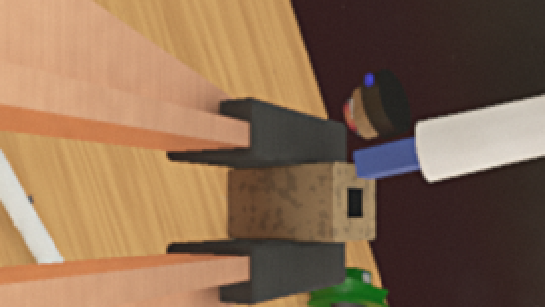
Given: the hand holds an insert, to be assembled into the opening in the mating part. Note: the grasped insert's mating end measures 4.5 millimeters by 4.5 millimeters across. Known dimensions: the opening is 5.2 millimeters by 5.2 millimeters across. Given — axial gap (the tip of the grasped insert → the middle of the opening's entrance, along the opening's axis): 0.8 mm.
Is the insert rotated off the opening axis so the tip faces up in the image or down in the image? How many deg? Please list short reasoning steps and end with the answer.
Tip at (360, 166)
20 mm back along its center line: (476, 140)
If it were straight, that would be at (472, 160)
The difference has a component of 20.3 px up in the image
At about 6.57 px/mm, that's 20.3 / 6.57 = 3.1 mm
Its rear end leans asin(3.1 / 20) = 9° that way, so its tip points down in the image
=> 9° down

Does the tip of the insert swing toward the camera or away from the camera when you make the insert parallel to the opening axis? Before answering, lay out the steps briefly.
If it were straight, the insert would be seen about 58° from end-on
It's seen about 66° from end-on
Its rear end leans 66 - 58 = 8° away from the camera, so its tip points toward the camera
=> away

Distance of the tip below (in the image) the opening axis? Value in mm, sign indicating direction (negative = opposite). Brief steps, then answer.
Tip at (360, 166), opening at (354, 202)
Gap along the axis ≈ 0.8 mm
Pushed straight in, it lands at (356, 166)
Its miss has a component of 36.3 px up in the image
Scale that way ≈ 5.86 px/mm
Offset = 36.3 / 5.86 = 6.2 mm
=> -6.2
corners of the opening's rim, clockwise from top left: (346, 187), (362, 188), (362, 217), (346, 217)
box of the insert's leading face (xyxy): [352, 151, 367, 180]
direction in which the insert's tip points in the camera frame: [-0.86, 0.16, 0.49]
